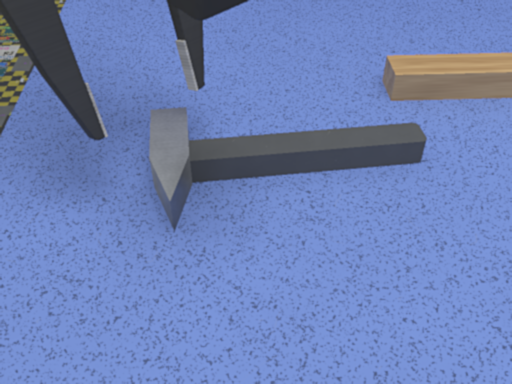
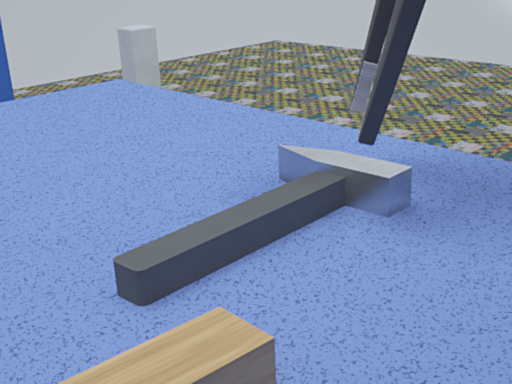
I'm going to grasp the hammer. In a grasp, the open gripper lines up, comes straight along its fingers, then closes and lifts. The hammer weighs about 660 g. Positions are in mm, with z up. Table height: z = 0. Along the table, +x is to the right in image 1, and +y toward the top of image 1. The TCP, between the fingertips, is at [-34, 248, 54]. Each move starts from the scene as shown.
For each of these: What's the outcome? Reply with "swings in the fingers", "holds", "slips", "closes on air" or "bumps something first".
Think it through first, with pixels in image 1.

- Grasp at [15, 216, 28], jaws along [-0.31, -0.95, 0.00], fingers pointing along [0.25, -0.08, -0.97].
Open fingertips: [193, 202] and [234, 134]
Their height above the table: 28 mm
Way in: clear.
Between the pads: nothing. They close 5 mm short of it.
Answer: closes on air

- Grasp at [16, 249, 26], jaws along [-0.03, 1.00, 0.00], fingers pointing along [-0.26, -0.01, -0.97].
Open fingertips: [220, 111] and [218, 174]
Their height above the table: 26 mm
Way in: clear.
Between the pads: nothing. They close 3 mm short of it.
Answer: closes on air
